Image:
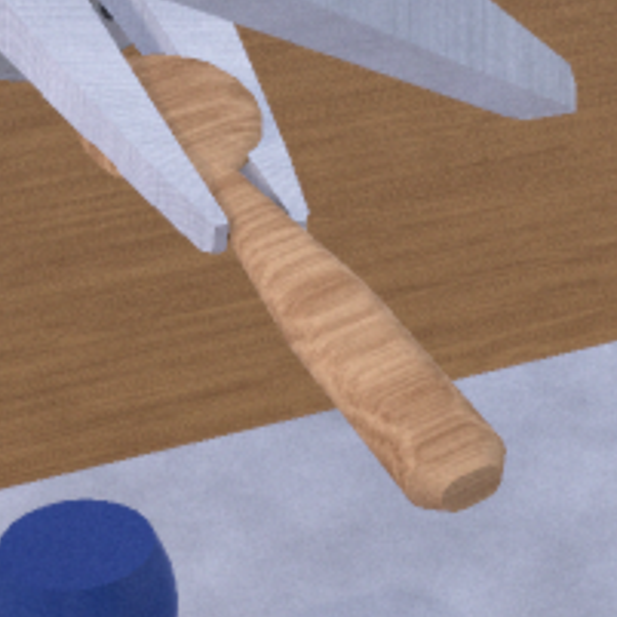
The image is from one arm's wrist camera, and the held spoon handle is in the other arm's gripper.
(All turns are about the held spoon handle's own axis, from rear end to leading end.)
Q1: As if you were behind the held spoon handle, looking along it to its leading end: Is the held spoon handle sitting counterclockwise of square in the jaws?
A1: no

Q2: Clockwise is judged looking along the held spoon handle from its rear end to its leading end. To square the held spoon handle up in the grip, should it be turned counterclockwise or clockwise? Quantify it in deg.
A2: 20 deg counterclockwise

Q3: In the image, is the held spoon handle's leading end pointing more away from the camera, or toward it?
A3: toward
